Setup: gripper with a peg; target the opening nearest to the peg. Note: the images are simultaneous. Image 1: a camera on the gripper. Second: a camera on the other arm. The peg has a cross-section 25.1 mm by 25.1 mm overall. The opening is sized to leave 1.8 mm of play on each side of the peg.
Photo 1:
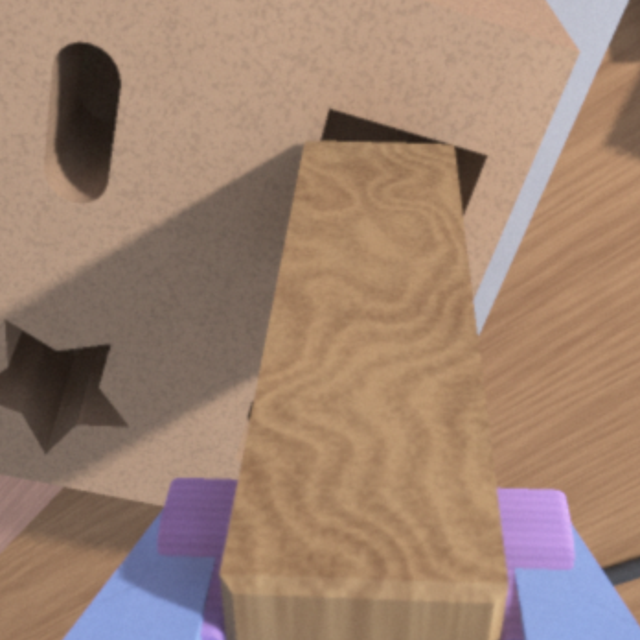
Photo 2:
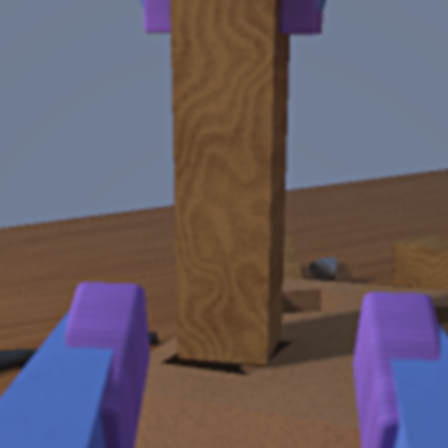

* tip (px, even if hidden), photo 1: (376, 212)
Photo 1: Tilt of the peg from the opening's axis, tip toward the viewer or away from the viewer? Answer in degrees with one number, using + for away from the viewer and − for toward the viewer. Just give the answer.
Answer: 2
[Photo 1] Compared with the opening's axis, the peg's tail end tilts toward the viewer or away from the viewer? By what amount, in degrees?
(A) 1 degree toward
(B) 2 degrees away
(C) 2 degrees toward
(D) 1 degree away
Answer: C
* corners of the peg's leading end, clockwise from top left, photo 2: (203, 331), (277, 337), (263, 367), (183, 359)
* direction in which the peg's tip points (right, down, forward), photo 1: [0.04, -0.67, 0.74]
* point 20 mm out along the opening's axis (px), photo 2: (223, 285)
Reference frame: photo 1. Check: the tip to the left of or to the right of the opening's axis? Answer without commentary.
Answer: left
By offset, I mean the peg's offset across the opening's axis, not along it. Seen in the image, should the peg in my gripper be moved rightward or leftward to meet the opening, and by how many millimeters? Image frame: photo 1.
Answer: Rightward, 1.3 mm
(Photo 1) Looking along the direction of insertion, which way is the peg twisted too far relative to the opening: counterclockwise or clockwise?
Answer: counterclockwise
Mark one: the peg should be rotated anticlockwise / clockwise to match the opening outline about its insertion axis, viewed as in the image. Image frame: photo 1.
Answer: clockwise
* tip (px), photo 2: (231, 348)
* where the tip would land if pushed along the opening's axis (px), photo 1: (376, 209)
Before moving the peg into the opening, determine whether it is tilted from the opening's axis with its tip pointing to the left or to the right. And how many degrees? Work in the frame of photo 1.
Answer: 4 degrees right
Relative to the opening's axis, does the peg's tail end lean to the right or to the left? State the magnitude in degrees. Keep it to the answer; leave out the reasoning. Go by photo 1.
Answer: 4 degrees left
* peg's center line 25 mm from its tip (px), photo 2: (232, 265)
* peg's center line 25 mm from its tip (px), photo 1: (374, 277)
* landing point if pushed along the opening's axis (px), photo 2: (232, 352)
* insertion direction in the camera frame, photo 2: [0.06, 0.94, 0.33]
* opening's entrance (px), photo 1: (383, 210)
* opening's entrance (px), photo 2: (227, 352)
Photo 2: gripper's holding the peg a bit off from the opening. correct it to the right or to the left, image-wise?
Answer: to the left
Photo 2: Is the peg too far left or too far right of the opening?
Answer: right
